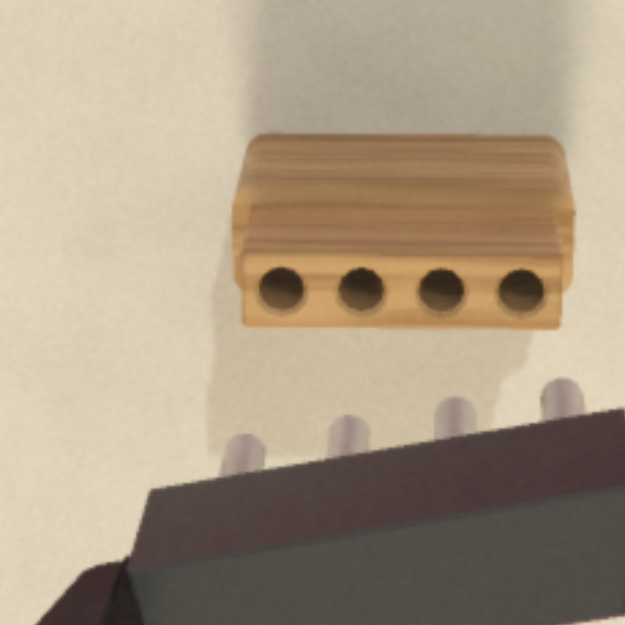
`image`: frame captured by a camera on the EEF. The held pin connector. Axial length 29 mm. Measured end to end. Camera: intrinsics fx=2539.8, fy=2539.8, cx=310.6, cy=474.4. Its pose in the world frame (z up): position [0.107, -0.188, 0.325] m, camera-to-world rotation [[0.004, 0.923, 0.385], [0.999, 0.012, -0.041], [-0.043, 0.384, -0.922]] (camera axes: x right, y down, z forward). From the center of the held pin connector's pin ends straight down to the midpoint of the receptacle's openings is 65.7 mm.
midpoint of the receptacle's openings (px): (401, 291)
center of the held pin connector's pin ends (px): (402, 425)
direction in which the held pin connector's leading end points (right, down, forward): [0.06, -0.38, 0.92]
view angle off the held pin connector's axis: 22 degrees
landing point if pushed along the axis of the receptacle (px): (408, 180)
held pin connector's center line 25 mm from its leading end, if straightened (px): (398, 565)

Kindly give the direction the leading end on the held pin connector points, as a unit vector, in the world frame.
[0.00, 0.01, -1.00]

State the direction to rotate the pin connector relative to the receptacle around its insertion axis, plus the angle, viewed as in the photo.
clockwise, 12°

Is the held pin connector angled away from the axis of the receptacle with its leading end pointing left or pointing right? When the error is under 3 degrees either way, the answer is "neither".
neither

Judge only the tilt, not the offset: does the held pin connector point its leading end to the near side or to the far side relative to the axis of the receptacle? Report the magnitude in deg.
0 degrees

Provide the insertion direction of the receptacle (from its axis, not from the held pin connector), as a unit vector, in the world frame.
[0.00, 0.00, -1.00]

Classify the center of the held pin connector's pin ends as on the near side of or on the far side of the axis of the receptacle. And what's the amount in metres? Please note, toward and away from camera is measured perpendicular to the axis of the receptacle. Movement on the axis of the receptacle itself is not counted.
near side, 0.0114 m

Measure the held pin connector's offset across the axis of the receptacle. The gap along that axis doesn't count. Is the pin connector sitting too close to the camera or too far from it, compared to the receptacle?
Too close
